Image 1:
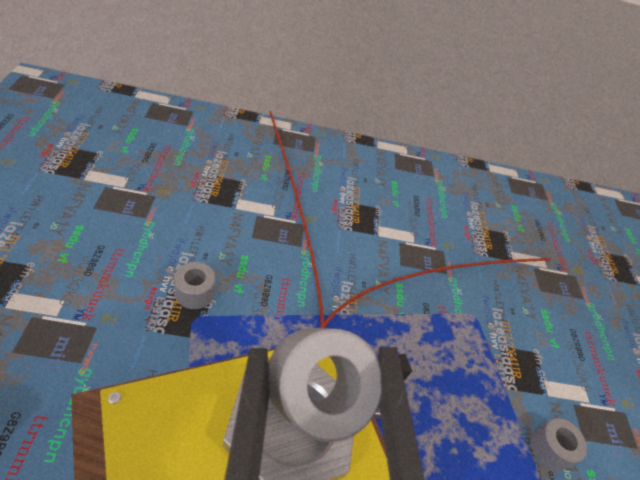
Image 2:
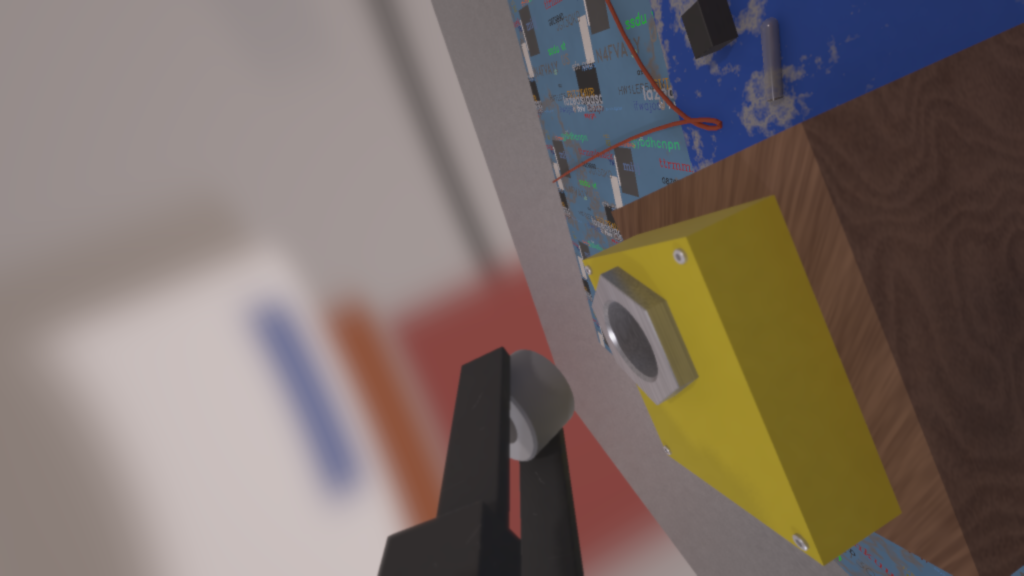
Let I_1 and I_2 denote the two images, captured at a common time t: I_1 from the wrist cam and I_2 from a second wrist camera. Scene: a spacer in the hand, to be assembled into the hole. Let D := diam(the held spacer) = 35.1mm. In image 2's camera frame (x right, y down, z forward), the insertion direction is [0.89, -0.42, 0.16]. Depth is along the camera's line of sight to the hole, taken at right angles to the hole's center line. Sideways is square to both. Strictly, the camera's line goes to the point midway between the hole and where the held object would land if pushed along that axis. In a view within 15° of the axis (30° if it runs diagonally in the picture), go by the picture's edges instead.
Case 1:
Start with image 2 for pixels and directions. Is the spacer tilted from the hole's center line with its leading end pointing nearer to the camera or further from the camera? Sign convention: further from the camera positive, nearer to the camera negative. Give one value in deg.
29
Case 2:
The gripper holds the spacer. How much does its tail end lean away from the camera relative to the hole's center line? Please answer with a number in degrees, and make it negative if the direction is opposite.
-29
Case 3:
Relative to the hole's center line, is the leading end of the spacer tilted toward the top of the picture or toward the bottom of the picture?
Up
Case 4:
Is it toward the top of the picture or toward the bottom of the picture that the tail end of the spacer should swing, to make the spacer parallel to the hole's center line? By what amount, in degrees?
11 degrees up
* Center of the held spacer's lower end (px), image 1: (312, 375)
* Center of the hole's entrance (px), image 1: (294, 418)
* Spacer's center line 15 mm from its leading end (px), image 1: (325, 381)
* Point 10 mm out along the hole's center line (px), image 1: (298, 410)
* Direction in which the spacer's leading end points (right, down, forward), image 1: [-0.30, 0.16, 0.94]
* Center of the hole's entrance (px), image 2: (628, 340)
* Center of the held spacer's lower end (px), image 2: (538, 387)
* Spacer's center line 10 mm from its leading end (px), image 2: (523, 400)
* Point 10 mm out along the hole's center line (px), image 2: (608, 351)
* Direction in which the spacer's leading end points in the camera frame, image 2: [0.66, -0.39, 0.65]
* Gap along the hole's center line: 43.5 mm
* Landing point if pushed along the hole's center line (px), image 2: (628, 341)
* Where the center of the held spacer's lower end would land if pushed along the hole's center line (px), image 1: (294, 418)
